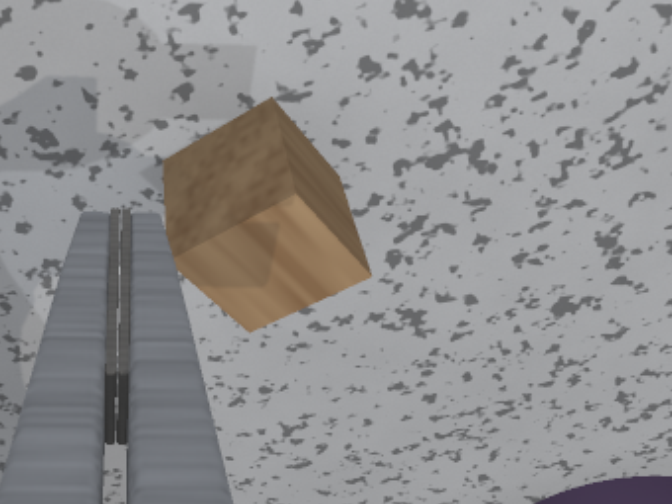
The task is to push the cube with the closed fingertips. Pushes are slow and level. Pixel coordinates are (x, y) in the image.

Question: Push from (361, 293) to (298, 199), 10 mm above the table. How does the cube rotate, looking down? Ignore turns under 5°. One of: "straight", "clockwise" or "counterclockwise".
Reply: counterclockwise
